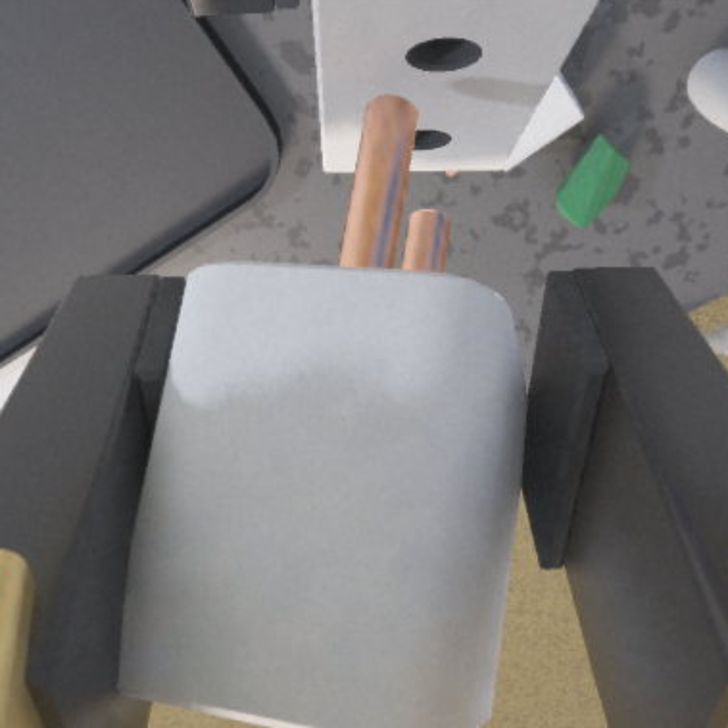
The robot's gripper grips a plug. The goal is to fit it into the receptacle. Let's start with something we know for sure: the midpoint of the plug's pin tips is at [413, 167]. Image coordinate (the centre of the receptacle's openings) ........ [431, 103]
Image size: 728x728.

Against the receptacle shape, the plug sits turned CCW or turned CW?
CCW
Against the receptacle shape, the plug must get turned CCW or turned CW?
CW
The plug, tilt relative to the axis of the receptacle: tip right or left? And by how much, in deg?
Right, 9 degrees
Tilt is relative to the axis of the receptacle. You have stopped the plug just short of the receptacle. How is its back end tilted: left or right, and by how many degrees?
Left, 9°
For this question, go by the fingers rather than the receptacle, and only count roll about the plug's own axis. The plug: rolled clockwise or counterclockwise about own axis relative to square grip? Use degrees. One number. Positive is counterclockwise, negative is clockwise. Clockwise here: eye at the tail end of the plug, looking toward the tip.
15
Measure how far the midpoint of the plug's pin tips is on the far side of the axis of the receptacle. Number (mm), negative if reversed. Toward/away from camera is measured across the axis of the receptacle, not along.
2.5
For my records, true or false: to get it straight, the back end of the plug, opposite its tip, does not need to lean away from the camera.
False
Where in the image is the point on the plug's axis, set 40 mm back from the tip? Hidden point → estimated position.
[341, 601]
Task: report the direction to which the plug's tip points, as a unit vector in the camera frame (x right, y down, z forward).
[0.17, -0.97, 0.19]
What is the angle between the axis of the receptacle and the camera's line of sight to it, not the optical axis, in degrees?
69 degrees
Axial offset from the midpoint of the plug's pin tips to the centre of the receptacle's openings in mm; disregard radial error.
4.9 mm
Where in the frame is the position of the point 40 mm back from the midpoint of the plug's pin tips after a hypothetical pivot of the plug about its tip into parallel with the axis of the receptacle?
[420, 600]
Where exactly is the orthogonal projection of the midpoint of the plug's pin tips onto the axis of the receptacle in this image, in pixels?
[432, 158]
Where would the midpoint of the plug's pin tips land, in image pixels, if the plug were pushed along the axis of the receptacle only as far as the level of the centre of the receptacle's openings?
[413, 114]
